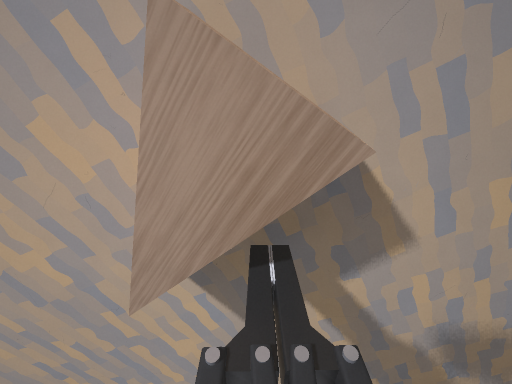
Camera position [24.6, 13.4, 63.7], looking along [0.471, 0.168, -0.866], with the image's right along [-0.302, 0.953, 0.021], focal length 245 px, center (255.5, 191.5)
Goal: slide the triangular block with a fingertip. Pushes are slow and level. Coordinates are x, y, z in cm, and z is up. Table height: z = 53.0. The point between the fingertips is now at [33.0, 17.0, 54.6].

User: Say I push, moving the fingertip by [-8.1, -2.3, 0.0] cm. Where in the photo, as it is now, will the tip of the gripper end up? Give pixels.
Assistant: [281, 74]

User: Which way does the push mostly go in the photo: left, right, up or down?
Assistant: up

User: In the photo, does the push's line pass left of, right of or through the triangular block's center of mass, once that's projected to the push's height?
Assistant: Right of it

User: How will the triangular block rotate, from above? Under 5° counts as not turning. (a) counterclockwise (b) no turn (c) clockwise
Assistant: a

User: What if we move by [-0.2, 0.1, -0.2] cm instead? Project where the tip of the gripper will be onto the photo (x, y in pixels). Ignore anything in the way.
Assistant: [271, 252]
